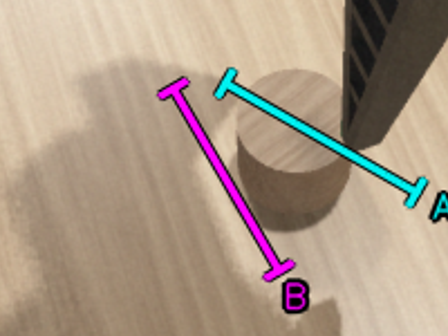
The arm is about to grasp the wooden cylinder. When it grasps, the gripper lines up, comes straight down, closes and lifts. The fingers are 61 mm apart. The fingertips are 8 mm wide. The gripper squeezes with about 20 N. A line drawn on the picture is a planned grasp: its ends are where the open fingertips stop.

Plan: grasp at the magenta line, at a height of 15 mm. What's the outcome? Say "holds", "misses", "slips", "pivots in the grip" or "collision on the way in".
misses
